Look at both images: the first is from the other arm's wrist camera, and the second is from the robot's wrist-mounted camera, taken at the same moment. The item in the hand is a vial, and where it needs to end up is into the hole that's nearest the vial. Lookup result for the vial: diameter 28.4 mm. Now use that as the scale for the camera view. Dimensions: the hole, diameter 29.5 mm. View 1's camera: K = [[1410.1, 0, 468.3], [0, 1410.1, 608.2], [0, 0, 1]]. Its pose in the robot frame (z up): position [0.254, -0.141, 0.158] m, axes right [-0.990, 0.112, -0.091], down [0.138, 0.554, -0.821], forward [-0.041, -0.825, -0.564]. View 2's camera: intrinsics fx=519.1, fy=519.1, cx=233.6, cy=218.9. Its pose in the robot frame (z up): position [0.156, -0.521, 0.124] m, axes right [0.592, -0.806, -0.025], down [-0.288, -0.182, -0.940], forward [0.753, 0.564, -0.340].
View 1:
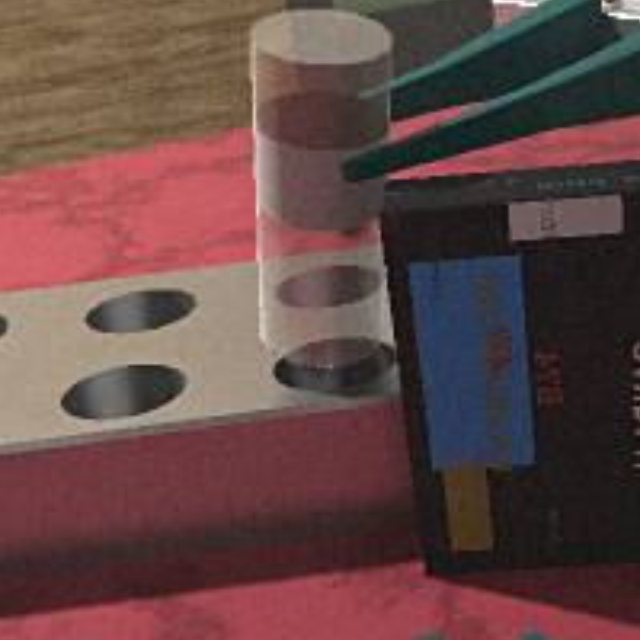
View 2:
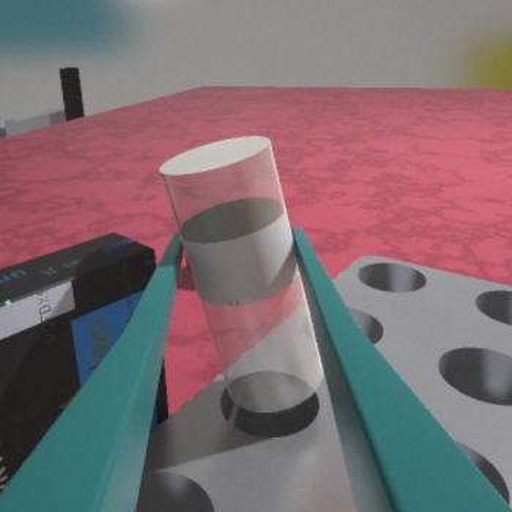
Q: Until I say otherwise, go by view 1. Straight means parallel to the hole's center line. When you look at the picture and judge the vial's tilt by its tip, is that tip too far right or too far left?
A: The tip is too far left.
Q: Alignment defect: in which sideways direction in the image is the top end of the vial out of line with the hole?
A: Right
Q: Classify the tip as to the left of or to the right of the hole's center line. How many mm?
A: 2.0 mm left
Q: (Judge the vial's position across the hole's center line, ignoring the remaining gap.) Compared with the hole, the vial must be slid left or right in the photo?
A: Right
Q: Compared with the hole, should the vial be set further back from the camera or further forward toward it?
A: Further forward
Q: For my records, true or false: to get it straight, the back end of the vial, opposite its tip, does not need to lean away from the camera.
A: False
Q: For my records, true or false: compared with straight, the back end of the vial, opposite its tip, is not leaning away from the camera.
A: True
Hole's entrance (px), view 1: [334, 363]
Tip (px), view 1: [322, 336]
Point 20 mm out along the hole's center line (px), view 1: [322, 283]
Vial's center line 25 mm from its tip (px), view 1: [322, 240]
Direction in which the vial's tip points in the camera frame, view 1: [-0.07, 0.73, 0.68]
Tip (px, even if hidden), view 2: [275, 380]
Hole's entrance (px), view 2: [269, 401]
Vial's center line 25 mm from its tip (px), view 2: [256, 308]
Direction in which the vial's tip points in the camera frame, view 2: [0.24, 0.91, 0.34]
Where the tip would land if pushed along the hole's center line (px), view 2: [275, 398]
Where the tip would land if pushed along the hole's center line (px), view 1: [326, 363]
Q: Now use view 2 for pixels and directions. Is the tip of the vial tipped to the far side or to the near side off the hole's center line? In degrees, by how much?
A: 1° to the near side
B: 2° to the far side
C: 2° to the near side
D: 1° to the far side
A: B
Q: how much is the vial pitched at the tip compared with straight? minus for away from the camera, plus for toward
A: -2°
